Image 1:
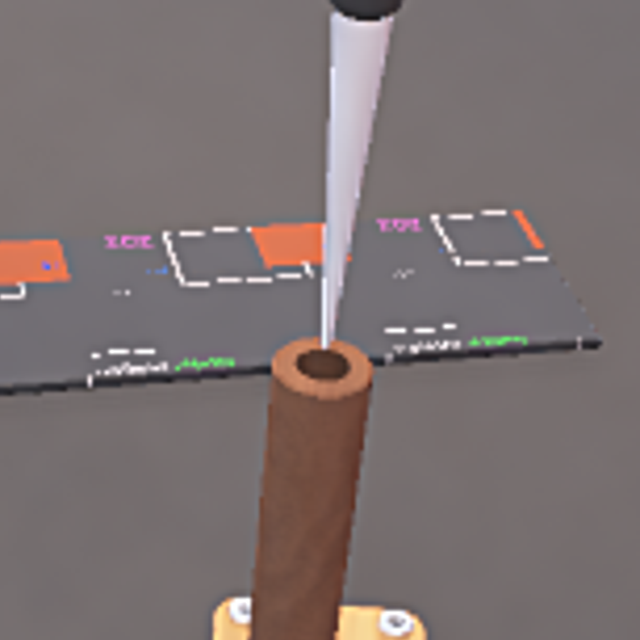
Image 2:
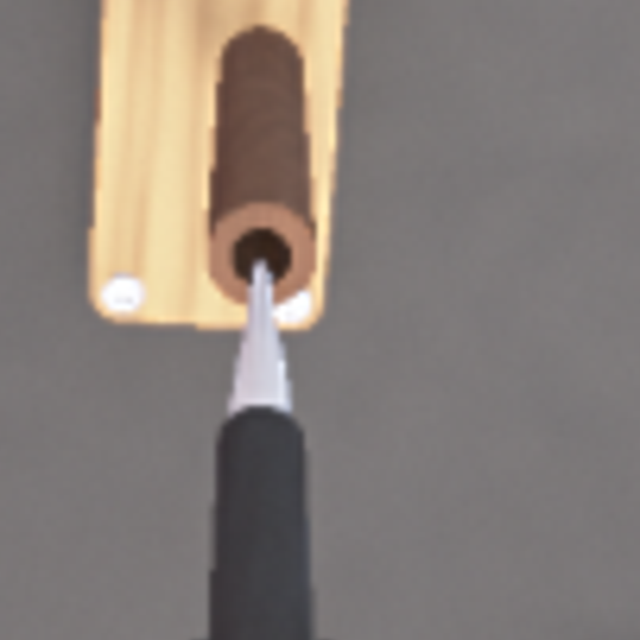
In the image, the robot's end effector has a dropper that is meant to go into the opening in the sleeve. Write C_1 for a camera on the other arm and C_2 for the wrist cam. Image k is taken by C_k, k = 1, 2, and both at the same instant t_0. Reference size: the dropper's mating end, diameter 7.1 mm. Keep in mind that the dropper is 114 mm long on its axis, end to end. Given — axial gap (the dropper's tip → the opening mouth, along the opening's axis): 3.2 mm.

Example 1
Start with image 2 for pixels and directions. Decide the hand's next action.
It's lined up and straight, so slide it straight in.
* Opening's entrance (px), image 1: [323, 365]
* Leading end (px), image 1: [325, 345]
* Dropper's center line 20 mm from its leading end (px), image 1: [340, 211]
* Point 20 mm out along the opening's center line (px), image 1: [338, 233]
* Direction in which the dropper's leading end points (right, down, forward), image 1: [-0.06, 0.69, 0.72]
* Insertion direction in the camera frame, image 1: [-0.06, 0.69, 0.72]
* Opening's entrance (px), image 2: [261, 257]
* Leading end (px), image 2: [261, 266]
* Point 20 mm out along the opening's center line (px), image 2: [261, 322]
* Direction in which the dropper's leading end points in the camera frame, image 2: [0.00, -0.25, 0.97]
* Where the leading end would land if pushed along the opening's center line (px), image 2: [261, 257]
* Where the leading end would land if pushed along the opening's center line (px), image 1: [323, 365]
